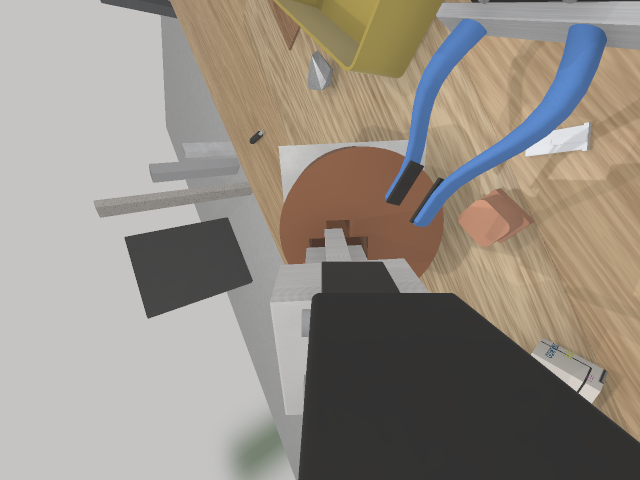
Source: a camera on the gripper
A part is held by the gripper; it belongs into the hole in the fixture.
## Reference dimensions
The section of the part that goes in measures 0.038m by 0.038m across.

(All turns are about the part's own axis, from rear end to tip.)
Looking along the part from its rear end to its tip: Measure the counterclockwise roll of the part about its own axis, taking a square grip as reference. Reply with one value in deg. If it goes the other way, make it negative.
+3
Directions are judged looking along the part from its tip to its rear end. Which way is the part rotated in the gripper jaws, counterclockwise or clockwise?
Clockwise
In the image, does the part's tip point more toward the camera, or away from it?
Away
